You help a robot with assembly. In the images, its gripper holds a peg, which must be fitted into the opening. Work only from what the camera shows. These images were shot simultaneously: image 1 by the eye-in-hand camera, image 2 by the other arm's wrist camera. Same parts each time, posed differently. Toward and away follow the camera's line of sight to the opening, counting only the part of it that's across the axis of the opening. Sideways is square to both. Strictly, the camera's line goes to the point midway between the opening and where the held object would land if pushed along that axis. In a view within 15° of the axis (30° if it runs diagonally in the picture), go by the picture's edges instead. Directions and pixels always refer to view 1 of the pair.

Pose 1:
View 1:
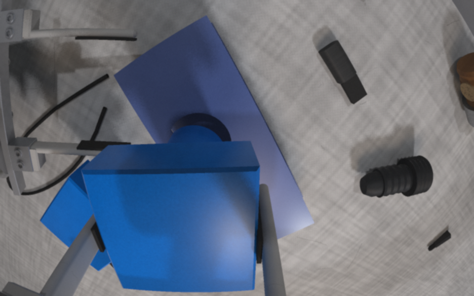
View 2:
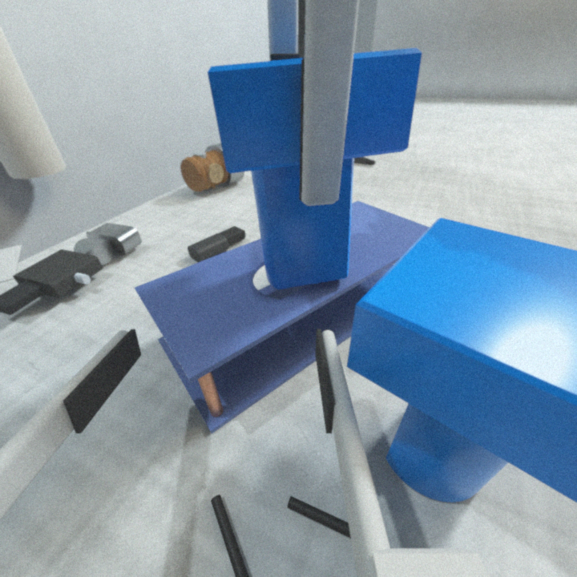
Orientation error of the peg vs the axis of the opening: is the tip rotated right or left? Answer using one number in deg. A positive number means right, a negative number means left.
-2
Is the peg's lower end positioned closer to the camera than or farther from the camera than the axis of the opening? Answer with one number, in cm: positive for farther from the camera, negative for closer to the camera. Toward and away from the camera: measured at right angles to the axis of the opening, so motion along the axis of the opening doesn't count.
0.65
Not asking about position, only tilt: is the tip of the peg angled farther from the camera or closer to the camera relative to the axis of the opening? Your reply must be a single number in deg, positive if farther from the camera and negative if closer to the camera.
3
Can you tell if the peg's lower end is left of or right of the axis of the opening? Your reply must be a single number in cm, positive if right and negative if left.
-0.05
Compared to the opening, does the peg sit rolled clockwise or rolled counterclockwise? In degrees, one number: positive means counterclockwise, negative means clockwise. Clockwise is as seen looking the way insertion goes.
-28
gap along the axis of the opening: 0.22 cm

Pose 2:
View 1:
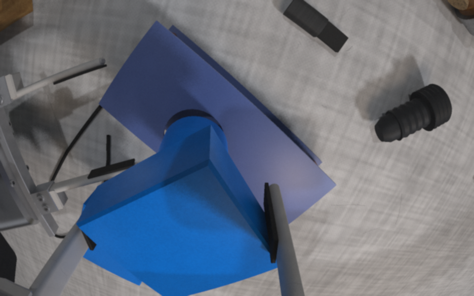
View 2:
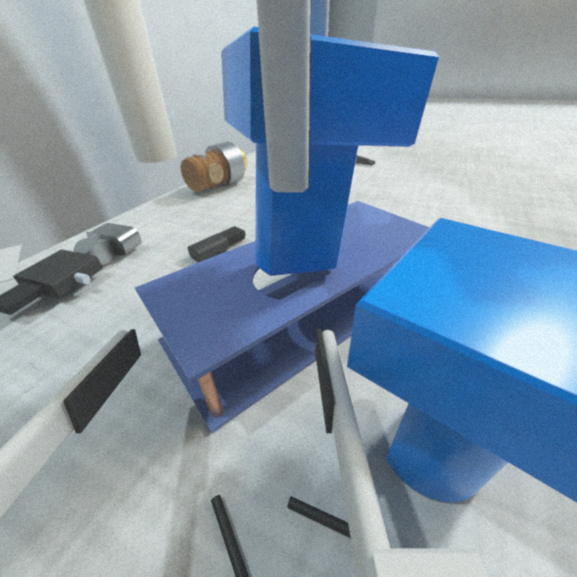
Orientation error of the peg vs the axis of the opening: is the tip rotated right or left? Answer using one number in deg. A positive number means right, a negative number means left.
-7
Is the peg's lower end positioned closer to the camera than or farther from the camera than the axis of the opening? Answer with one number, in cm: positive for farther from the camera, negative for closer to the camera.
0.05
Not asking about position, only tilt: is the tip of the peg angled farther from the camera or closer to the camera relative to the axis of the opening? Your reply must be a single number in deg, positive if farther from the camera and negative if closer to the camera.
-2
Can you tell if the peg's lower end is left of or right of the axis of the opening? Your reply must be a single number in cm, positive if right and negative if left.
0.22
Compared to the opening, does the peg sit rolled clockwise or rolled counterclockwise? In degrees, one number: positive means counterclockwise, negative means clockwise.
-21
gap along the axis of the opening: 0.56 cm

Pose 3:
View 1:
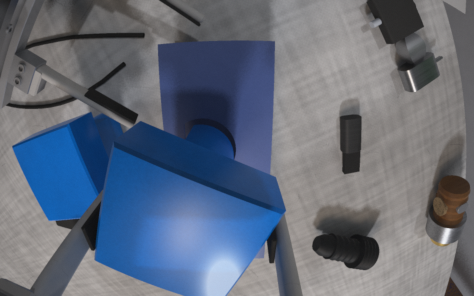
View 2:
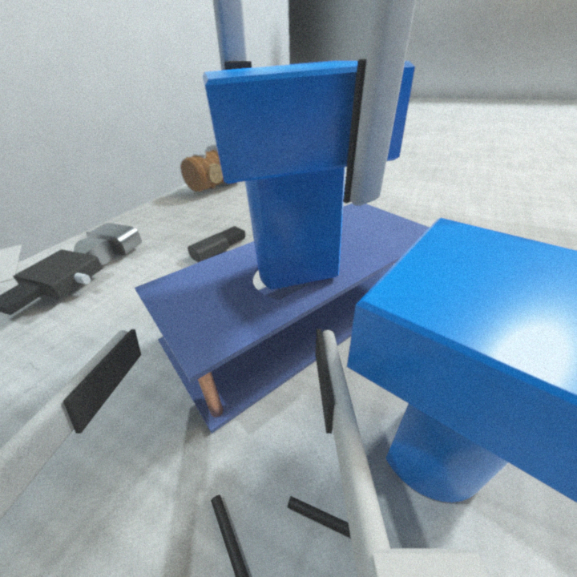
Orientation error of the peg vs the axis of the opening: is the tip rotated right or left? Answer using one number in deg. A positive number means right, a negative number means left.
0
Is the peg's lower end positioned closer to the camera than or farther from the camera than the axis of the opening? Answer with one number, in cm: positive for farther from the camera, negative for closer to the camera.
0.30
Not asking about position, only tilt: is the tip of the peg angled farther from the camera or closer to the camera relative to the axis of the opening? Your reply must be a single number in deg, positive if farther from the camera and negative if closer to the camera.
2
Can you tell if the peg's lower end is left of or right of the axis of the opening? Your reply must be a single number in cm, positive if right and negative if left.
-0.01
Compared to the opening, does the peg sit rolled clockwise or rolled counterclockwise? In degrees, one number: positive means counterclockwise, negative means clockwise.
-24
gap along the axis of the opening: 0.11 cm
